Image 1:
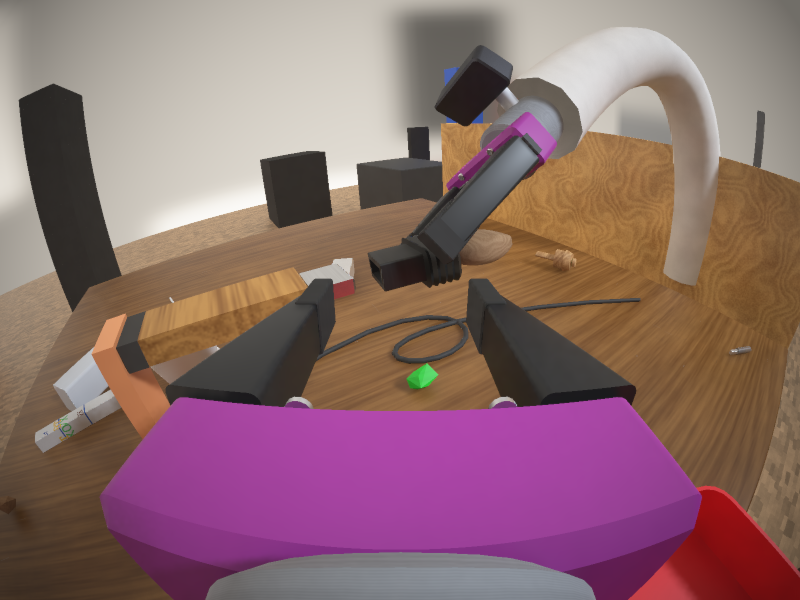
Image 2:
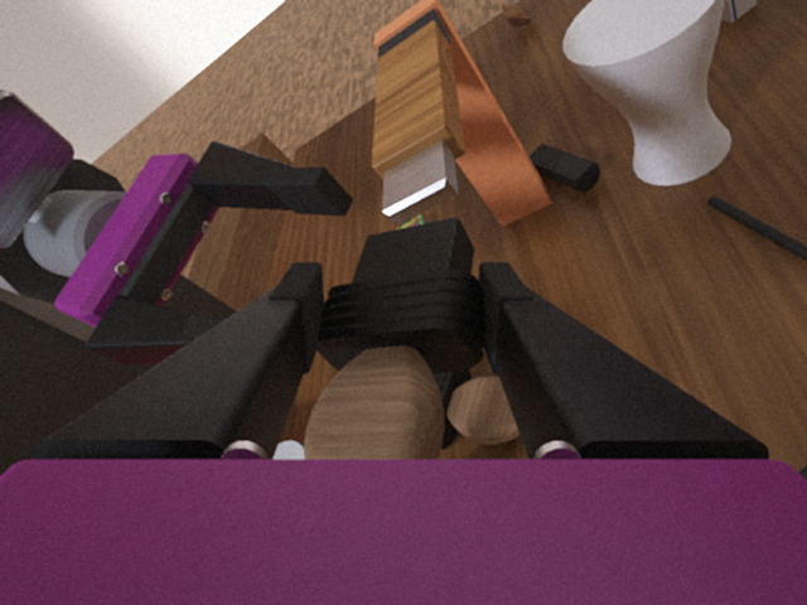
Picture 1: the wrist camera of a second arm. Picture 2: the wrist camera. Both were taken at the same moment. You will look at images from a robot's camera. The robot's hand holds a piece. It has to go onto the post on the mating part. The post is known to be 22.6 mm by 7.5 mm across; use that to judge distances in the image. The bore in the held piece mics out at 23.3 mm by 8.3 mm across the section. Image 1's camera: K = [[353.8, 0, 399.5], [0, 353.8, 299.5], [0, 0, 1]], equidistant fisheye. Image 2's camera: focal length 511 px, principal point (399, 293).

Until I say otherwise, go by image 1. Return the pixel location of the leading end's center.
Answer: (375, 271)
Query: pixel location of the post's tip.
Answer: (347, 276)
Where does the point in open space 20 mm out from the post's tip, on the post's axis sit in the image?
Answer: (384, 266)
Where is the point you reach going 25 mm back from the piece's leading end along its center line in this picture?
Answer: (422, 259)
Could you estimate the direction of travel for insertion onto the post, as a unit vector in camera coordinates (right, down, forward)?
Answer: [-0.87, 0.28, -0.40]
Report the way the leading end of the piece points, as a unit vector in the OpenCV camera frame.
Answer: [-0.94, 0.26, -0.21]
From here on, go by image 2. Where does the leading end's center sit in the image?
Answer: (420, 242)
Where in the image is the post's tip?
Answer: (419, 206)
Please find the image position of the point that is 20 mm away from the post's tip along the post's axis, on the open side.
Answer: (421, 253)
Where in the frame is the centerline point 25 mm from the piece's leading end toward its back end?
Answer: (402, 313)
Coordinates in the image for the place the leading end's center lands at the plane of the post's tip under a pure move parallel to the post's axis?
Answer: (419, 208)
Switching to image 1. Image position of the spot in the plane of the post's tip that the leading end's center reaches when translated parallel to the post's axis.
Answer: (348, 278)
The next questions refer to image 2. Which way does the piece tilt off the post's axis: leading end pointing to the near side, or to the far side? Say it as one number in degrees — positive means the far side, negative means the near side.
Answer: -2
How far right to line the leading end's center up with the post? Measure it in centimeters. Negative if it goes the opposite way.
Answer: 0.03
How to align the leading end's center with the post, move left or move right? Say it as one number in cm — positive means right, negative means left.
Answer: 0.03
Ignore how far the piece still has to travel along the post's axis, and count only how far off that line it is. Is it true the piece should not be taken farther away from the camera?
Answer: Yes
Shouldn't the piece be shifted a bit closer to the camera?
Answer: Yes
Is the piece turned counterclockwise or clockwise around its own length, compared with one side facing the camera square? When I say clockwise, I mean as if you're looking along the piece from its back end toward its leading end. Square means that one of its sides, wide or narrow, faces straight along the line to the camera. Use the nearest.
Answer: Counterclockwise
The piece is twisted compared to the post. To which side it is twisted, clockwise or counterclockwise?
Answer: Clockwise
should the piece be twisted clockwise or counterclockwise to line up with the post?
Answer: counterclockwise
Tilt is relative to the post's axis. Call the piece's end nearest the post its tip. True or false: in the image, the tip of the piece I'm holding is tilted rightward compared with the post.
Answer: True
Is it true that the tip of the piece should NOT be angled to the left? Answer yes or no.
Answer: no
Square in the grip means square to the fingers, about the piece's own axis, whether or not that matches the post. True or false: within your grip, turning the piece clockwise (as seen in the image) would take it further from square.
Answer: False
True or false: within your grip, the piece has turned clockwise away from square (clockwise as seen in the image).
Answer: False
